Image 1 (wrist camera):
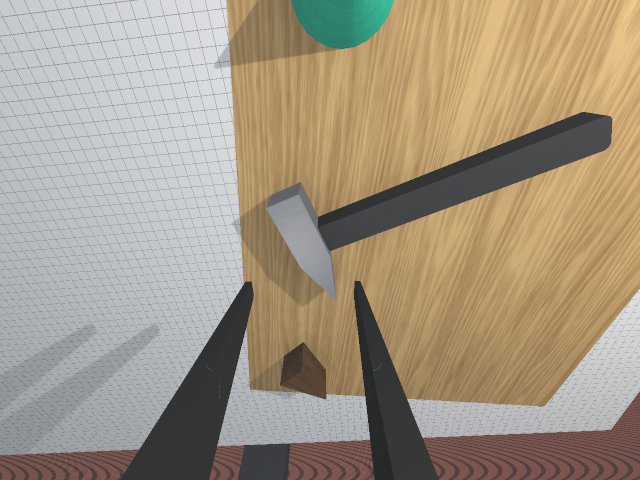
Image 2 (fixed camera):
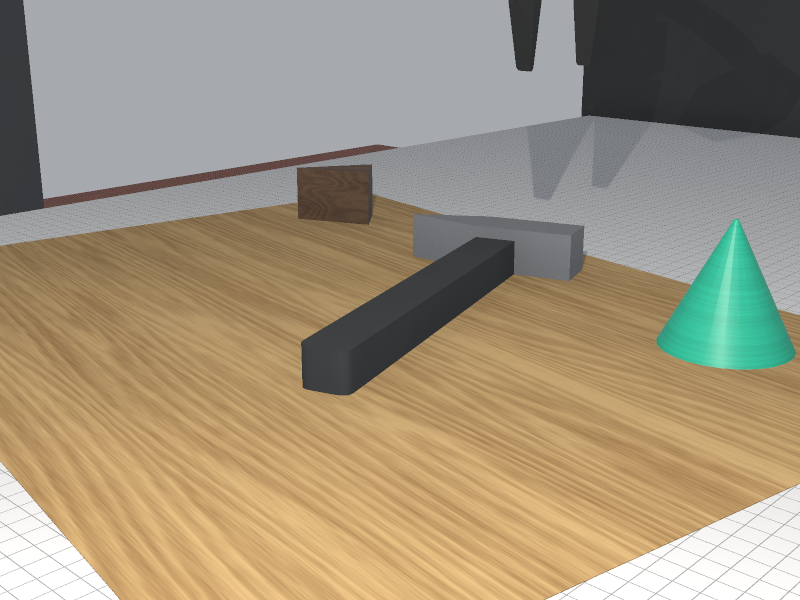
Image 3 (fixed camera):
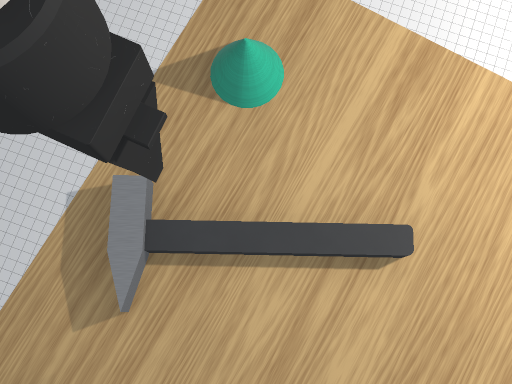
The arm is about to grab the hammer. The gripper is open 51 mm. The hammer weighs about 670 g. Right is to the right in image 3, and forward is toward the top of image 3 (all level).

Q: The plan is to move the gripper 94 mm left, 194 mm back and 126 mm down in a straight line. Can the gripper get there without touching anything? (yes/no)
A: no
